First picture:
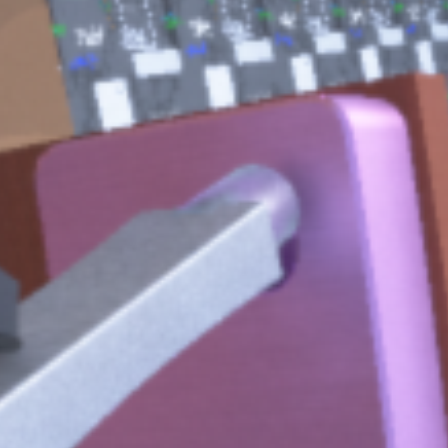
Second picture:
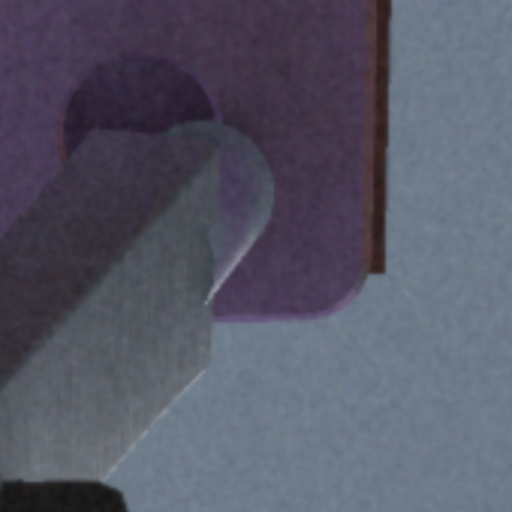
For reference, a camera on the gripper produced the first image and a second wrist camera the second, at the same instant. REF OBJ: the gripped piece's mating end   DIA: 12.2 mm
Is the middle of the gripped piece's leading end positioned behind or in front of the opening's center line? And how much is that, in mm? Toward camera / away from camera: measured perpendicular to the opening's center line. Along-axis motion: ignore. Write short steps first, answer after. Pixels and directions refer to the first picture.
The first picture: tip at [260, 205], opening at [252, 247]
The second picture: tip at [206, 187], opening at [139, 134]
Let g be the gap along the axis, d the offset away from the first picture's camera, and s the offset downward in the first picture
s ≈ -5.8 mm
In the first picture it looks -2.0 mm out along the axis: 0.45 g + 0.89 d + 0.03 s = -2.0
In the second picture it looks 3.9 mm out along the axis: 0.26 g - 0.96 d + 0.1 s = 3.9
Solving: g = 3.4 mm, d = -3.8 mm
Final answer: in front, 3.8 mm
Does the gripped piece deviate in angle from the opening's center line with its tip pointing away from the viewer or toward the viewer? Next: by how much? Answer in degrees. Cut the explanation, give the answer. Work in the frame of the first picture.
0 degrees
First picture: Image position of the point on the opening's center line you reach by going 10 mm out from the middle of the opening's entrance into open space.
[220, 252]
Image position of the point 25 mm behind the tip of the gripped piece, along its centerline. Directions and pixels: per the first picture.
[184, 263]
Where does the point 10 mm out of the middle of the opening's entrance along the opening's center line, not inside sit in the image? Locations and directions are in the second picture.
[136, 166]
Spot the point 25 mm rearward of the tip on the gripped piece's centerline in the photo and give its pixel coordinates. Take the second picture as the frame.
[123, 280]
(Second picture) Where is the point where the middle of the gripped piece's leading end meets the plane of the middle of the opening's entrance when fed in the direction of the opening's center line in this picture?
[206, 176]
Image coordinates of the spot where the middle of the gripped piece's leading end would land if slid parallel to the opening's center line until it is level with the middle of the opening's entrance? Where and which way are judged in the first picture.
[271, 204]
